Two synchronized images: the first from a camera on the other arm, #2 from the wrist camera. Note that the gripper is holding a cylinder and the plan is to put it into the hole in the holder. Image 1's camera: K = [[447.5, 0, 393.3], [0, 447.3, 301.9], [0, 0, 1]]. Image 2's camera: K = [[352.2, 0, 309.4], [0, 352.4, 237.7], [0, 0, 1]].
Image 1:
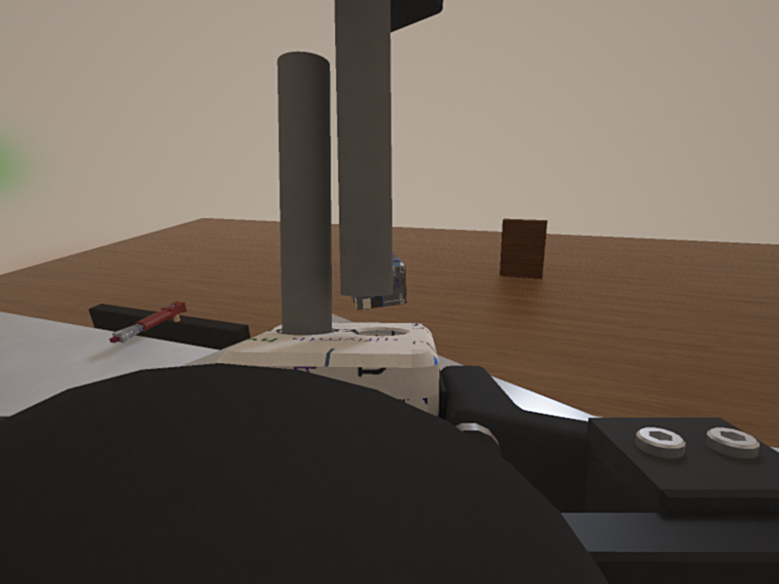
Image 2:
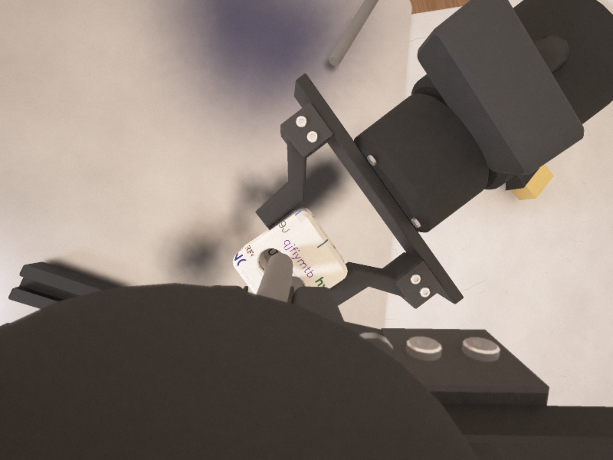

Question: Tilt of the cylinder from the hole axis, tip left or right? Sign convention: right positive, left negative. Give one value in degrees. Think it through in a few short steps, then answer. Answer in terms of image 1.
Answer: Tip at (366, 293)
50 mm back along its center line: (362, 38)
If it were straight, that would be at (366, 41)
The difference has a component of 3.5 px left
At about 5.11 px/mm, that's 3.5 / 5.11 = 0.7 mm
Its tail end leans asin(0.7 / 50) = 1° that way, so its tip points right
=> 1
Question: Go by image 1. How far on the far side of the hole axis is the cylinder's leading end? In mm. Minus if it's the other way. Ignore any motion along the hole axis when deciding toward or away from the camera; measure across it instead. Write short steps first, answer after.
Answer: Image 1: tip at (366, 293), hole at (380, 331)
Image 2: tip at (280, 265), hole at (271, 261)
Let g be the gap along the axis, d the offset away from image 1's camera, and s the offset to the right in image 1
s ≈ -2.8 mm
In image 1 it looks 7.7 mm out along the axis: 0.99 g + 0.15 d = 7.7
In image 2 it looks 0.1 mm out along the axis: 0.25 g + 0.87 d - 0.43 s = 0.1
Solving: g = 8.3 mm, d = -3.7 mm
=> -3.7
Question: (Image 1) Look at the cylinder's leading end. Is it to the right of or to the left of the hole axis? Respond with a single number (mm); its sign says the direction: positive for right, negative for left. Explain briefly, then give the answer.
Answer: Tip at (366, 293), hole at (380, 331)
Gap along the axis ≈ 8.4 mm
Pushed straight in, it lands at (366, 334)
Its miss has a component of 13.1 px left
Scale that way ≈ 4.71 px/mm
Offset = 13.1 / 4.71 = 2.8 mm
=> -2.8
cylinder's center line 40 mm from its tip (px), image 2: (273, 296)
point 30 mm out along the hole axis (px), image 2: (263, 280)
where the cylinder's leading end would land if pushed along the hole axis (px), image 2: (281, 260)
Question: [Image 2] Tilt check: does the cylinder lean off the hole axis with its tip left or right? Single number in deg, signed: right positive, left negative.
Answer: -1
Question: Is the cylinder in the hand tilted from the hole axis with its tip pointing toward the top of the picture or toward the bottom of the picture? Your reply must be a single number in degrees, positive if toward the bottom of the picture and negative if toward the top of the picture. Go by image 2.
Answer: 0
